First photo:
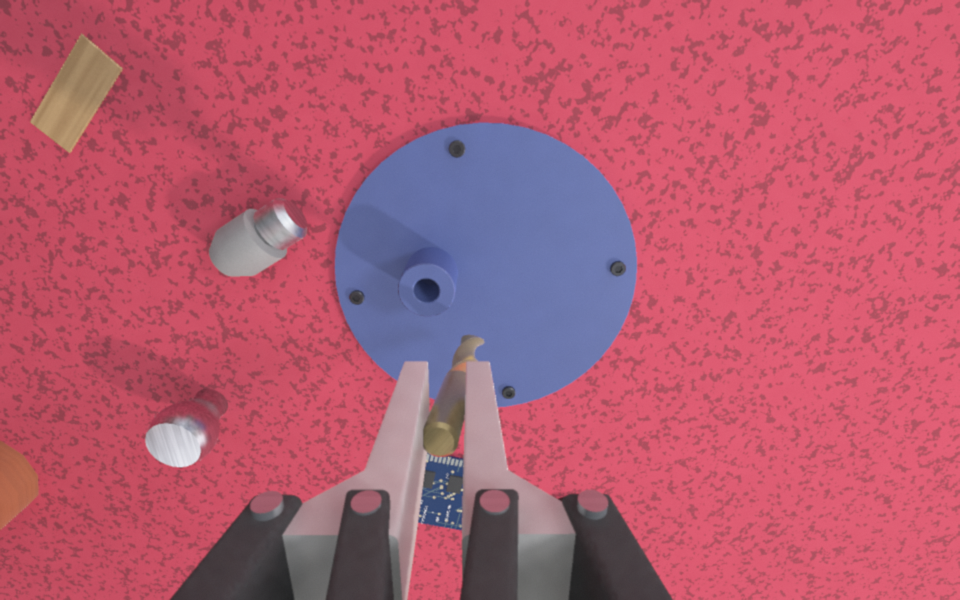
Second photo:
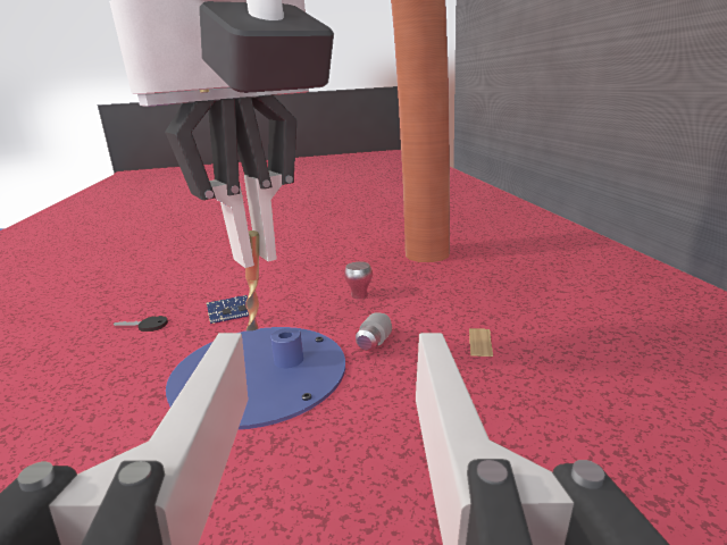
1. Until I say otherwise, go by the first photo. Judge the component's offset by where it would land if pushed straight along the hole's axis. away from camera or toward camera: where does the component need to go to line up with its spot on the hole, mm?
toward camera, 15.5 mm
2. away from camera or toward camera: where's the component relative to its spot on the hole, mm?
away from camera, 15.5 mm
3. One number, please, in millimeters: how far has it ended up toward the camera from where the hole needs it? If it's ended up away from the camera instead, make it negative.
-15.5 mm
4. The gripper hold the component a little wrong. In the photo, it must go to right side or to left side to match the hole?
Left side
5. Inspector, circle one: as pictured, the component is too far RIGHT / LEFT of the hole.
Right
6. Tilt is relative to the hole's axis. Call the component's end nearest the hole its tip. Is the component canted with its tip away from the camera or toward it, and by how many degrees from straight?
Tip away from the camera, 8°
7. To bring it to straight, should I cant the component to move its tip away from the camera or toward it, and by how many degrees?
Tip toward the camera, 8°
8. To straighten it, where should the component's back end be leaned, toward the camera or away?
It should be leaned away from the camera.
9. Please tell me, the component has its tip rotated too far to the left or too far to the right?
Too far to the right.
